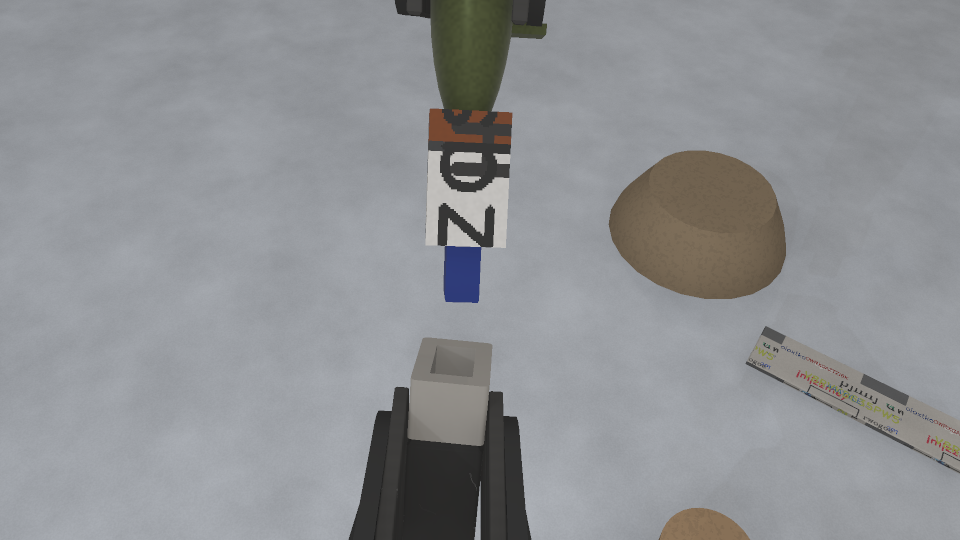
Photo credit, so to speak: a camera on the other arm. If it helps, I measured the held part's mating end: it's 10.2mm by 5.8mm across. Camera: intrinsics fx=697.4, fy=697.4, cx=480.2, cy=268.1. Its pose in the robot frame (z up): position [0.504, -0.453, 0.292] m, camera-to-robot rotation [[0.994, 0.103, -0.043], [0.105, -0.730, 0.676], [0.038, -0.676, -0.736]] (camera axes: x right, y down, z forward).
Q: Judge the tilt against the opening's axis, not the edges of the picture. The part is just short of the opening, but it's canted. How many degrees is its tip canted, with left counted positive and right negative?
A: -2.3°

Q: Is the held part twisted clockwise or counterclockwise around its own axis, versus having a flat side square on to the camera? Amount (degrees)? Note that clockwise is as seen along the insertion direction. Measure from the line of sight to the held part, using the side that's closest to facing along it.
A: counterclockwise, 3.4°

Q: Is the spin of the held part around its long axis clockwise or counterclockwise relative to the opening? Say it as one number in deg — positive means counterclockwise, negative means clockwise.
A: 6.6

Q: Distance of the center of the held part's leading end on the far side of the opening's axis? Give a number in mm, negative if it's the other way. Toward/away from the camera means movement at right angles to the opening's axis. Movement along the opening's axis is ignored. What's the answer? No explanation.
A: 4

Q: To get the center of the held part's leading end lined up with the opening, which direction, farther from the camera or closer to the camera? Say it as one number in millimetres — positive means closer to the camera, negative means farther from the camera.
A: 4

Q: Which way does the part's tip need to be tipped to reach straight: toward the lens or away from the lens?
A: Away from the lens, by 9.1°.

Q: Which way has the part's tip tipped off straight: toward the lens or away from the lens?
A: Toward the lens, by 9.1°.

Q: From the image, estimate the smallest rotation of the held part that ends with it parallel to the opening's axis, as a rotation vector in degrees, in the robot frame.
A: [9, 3, -1]

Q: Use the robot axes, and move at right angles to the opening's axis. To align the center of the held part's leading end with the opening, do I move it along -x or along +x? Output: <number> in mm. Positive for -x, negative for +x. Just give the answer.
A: 0

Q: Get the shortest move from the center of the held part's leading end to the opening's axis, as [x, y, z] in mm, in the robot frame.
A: [0.1, -3.2, 1.8]

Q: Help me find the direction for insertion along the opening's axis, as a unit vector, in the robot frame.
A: [0.00, -0.49, -0.87]
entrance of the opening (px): x=454, y=360
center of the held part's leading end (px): x=460, y=296
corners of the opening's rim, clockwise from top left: x=437, y=344, x=476, y=348, x=472, y=377, x=429, y=373
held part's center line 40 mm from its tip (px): x=469, y=62
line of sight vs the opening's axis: 64.3°
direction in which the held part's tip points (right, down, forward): [-0.04, 0.99, 0.16]
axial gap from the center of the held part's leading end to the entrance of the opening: 11 mm
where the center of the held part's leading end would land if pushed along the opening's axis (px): x=455, y=351
